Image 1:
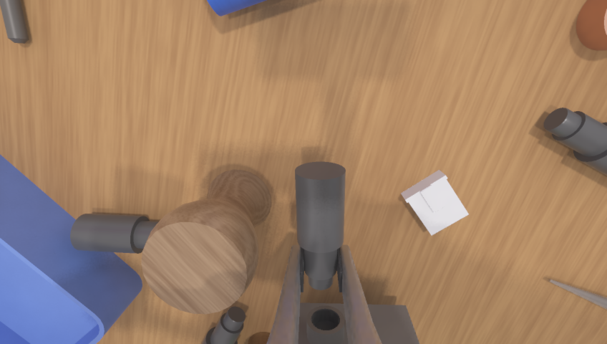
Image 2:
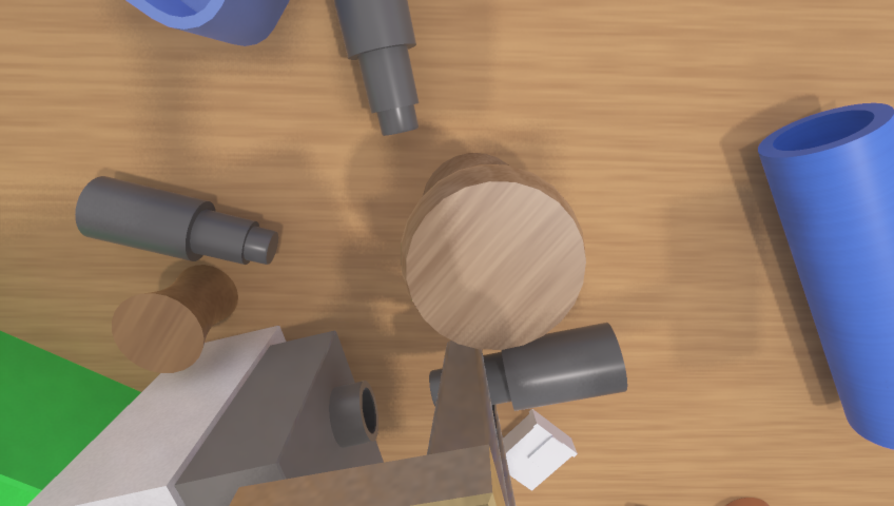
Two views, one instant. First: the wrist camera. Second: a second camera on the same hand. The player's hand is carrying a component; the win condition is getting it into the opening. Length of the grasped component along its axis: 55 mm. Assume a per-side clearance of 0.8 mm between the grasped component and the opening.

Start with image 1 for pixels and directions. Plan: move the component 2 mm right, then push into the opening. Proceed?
Not yet. Tilt the component's tail end 3 degrees away from the camera, pivoting on its tip. Then make that move, and slide it straight in.
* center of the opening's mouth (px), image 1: [325, 319]
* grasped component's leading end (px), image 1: [320, 281]
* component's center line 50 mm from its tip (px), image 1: [320, 181]
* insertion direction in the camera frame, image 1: [0.02, 0.95, 0.30]
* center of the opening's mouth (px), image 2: [369, 410]
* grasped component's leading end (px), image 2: [433, 389]
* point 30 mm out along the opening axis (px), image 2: [463, 389]
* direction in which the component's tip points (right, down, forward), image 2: [-0.97, 0.21, 0.12]
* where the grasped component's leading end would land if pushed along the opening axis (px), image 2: [367, 404]
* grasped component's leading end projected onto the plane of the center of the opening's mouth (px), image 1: [320, 318]
